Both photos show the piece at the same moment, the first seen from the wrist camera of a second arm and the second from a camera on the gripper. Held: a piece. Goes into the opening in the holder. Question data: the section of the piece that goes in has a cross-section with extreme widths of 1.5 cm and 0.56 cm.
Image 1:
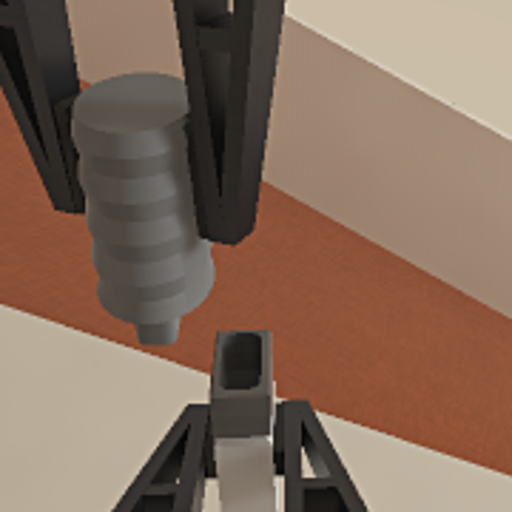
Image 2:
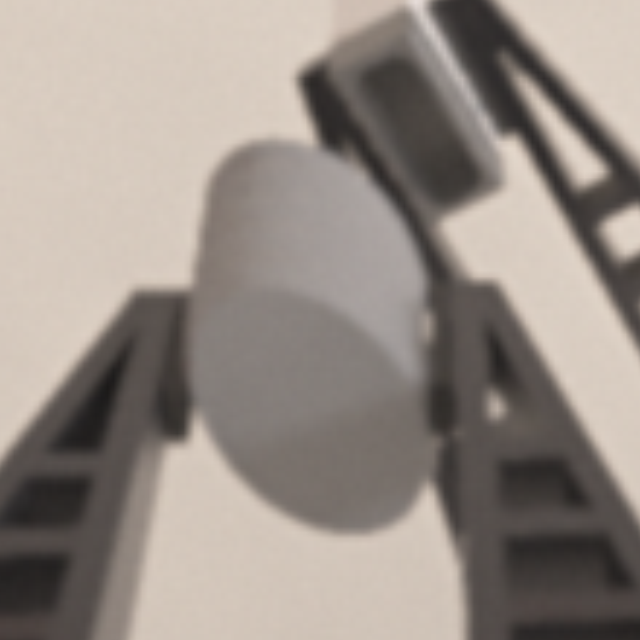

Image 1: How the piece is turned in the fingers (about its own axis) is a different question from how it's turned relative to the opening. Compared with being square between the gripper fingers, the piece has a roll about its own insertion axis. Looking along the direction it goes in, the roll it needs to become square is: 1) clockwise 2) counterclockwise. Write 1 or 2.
1

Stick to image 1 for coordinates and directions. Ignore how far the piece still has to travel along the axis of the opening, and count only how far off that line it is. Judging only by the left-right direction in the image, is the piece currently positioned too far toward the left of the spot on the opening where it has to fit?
Yes

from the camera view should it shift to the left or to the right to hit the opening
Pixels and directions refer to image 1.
to the right
